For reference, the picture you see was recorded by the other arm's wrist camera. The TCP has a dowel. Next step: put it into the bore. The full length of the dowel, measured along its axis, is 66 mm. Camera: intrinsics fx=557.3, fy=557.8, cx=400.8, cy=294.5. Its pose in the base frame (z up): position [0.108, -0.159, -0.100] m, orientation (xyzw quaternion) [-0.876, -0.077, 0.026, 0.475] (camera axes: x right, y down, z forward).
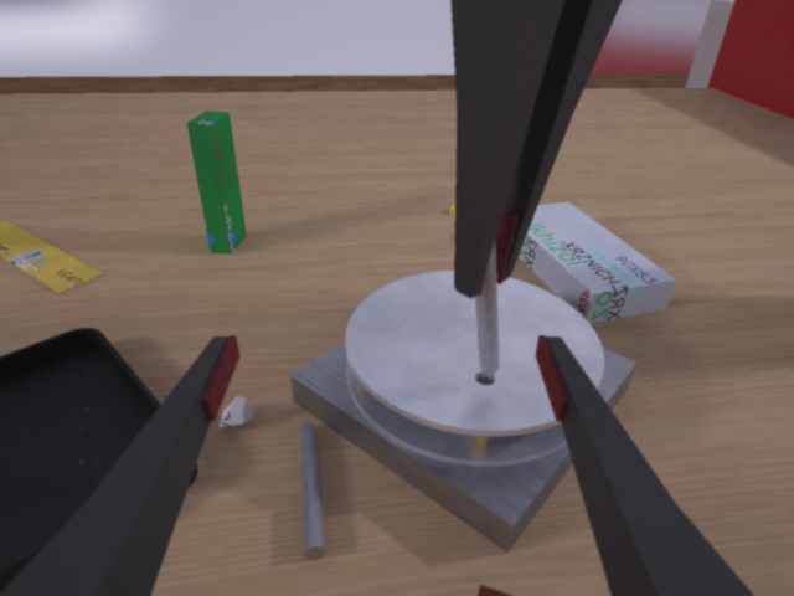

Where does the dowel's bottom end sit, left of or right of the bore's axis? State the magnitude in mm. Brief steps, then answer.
Tip at (490, 373), bore at (485, 378)
Gap along the axis ≈ 7.1 mm
Pushed straight in, it lands at (488, 386)
Its miss has a component of 4.1 px right
Scale that way ≈ 2.4 px/mm
Offset = 4.1 / 2.4 = 1.7 mm
So: right, 1.7 mm
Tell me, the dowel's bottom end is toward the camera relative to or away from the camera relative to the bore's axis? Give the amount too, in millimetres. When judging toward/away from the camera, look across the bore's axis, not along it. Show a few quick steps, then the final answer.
Tip at (490, 373), bore at (485, 378)
Gap along the axis ≈ 7.1 mm
Pushed straight in, it lands at (488, 386)
Its miss has a component of 7.6 px toward the camera
Scale that way ≈ 1.57 px/mm
Offset = 7.6 / 1.57 = 4.8 mm
So: toward, 4.8 mm
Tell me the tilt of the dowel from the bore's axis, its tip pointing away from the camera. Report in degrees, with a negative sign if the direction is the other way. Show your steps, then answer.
If it were straight, the dowel would be seen about 50° from end-on
It's seen about 43° from end-on
Its top leans 50 - 43 = 7° toward the camera, so its tip points away from the camera
So: 7
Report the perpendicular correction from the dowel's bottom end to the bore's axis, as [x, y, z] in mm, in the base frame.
[-1.4, 5.0, 0.0]
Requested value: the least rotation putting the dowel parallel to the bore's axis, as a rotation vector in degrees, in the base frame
[-7, 8, 0]
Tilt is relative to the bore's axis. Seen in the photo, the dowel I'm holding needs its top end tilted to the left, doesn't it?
No
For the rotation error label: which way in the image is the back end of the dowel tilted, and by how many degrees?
Left, 8°
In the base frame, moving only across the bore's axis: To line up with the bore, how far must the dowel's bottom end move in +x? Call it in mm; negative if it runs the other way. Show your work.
Move right ≈ -1.7 mm, along [1.00, -0.06, 0.00]
Move away from the camera ≈ 4.9 mm, along [0.06, 1.00, 0.00]
x: -1.7 × 1.0 + 4.9 × 0.06 = -1.4 mm
So: -1.4
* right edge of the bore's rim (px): (495, 379)
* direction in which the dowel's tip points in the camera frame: [0.13, 0.78, 0.62]
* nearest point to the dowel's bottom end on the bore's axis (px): (487, 365)
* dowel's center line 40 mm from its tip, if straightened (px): (502, 292)
